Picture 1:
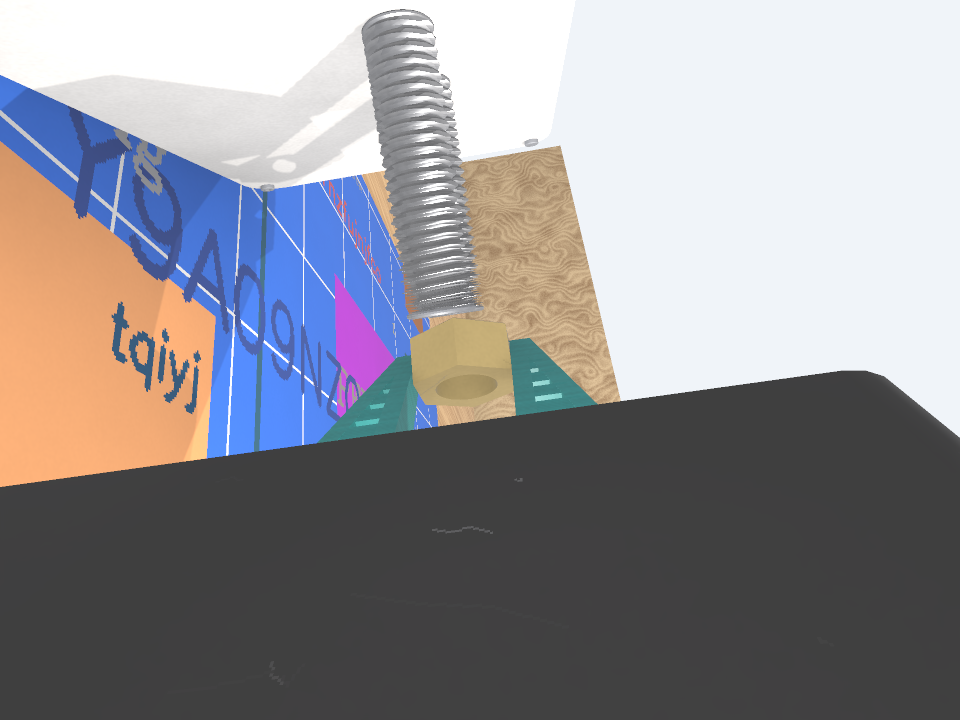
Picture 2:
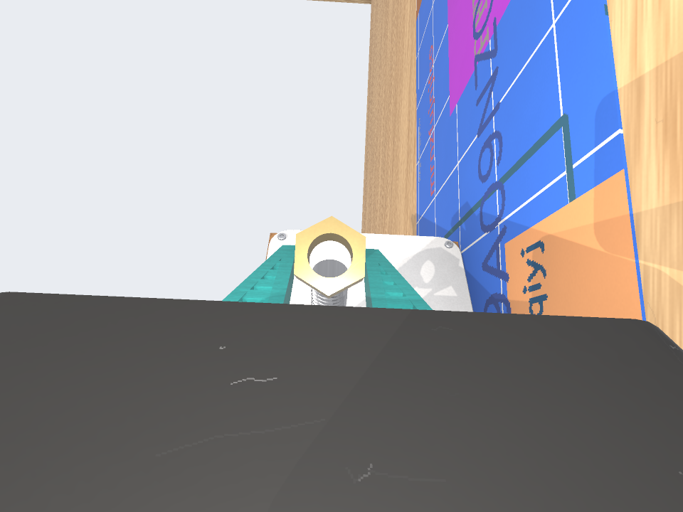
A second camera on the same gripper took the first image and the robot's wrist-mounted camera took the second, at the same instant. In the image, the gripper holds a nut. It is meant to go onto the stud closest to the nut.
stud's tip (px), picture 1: [456, 314]
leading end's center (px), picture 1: [461, 342]
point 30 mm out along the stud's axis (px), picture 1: [478, 456]
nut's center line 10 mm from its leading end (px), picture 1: [466, 386]
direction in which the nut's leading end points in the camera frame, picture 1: [-0.11, -0.90, 0.43]
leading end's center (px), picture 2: [330, 261]
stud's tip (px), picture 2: [330, 273]
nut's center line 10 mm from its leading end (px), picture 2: [330, 255]
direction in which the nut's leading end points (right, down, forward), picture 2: [-0.02, 0.17, 0.98]
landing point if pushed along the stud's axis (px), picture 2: [329, 273]
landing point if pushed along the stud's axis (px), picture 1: [457, 313]

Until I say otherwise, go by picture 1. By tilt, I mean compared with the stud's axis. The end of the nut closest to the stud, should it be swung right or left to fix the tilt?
It should be swung left.

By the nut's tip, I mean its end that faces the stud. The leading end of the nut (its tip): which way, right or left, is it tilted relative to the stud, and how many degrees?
Right, 2°

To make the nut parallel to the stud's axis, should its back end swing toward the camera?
no

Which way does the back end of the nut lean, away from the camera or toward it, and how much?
Toward the camera, 30 degrees.
